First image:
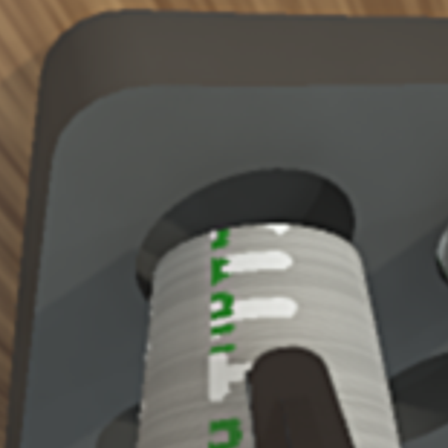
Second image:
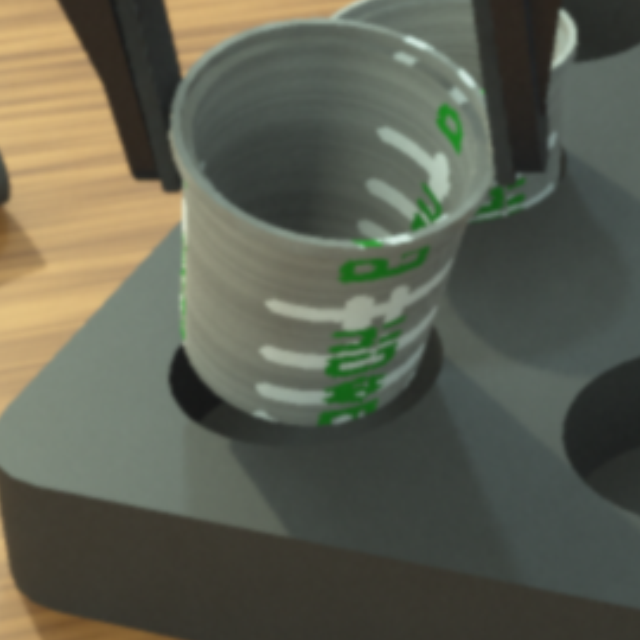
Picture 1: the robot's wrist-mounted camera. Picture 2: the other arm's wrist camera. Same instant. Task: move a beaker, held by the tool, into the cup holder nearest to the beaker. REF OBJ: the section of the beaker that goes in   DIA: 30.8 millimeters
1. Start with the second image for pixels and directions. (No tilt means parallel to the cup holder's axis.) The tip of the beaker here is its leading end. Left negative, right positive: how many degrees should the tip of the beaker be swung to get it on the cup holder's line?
9.4°
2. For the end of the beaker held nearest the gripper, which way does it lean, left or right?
right
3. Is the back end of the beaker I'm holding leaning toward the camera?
Yes.
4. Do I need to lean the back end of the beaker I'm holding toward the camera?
No.
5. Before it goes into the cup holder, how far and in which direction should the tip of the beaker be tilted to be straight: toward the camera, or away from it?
15.9° toward the camera
